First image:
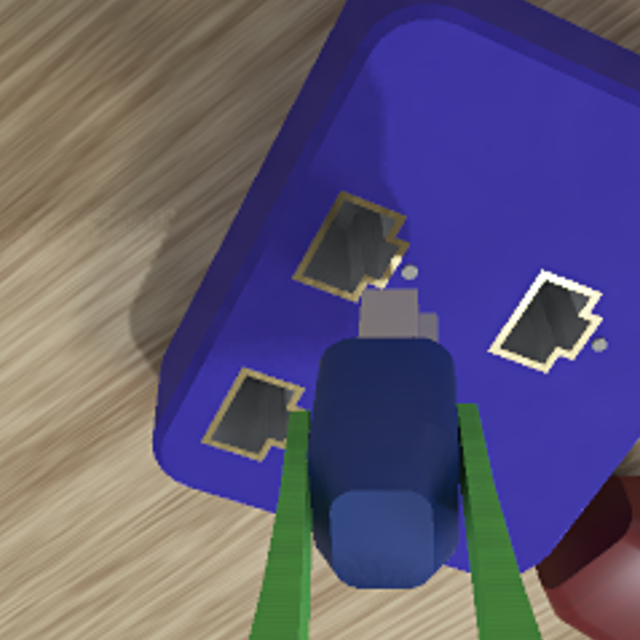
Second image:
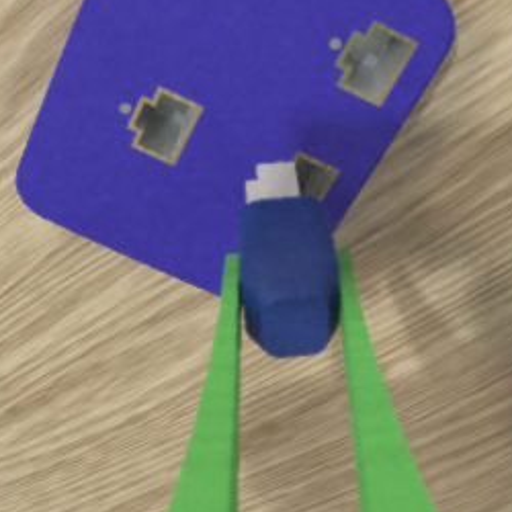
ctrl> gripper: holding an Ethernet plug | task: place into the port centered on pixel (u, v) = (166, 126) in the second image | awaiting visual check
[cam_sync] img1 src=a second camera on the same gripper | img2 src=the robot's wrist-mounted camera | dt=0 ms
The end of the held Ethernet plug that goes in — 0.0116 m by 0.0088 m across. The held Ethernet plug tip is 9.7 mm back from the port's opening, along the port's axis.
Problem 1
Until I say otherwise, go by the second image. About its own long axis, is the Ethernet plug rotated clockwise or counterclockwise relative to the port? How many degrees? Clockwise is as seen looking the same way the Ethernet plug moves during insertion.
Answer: 29 degrees counterclockwise

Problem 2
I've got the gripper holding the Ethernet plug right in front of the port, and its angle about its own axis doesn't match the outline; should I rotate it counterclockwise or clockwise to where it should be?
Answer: Rotate it 29° clockwise.

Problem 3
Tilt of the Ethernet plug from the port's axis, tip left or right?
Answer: Left

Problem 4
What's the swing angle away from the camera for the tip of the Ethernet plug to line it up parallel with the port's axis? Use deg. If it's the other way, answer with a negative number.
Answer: 2

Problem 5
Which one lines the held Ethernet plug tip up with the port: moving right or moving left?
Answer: Left

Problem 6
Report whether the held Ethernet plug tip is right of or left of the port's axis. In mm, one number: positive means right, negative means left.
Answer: 22.3

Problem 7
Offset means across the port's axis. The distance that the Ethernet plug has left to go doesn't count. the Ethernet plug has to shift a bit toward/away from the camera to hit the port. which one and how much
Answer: toward, 2.5 mm

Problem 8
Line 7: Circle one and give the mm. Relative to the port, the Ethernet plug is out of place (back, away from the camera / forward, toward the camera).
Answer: Back, away from the camera, 2.5 mm
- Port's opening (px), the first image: (544,322)
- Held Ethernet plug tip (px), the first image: (391,329)
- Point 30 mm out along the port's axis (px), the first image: (599,486)
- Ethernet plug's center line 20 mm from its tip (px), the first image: (387,434)
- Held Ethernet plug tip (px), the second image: (276,189)
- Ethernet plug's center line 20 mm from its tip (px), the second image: (286,260)
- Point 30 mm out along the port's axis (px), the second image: (135,211)
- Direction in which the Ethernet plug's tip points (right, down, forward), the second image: [-0.08, -0.48, 0.87]
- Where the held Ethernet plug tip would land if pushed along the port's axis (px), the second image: (278,163)
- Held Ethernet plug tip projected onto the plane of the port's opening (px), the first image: (384,283)
